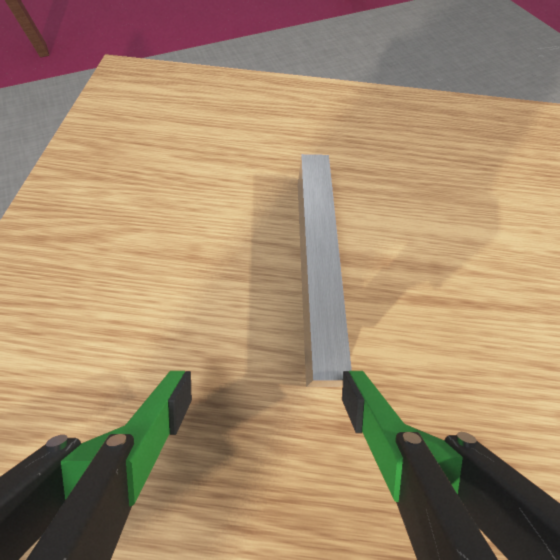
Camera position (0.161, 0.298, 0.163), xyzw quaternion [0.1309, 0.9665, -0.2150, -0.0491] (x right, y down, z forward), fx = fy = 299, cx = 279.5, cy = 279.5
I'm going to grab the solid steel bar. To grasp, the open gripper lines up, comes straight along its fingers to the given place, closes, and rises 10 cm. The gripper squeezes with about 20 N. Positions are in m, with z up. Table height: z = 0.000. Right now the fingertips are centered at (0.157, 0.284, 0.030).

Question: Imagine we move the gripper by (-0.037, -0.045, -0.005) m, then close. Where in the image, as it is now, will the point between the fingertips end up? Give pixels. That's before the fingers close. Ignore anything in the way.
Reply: (314, 277)

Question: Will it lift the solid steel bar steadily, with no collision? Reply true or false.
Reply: true
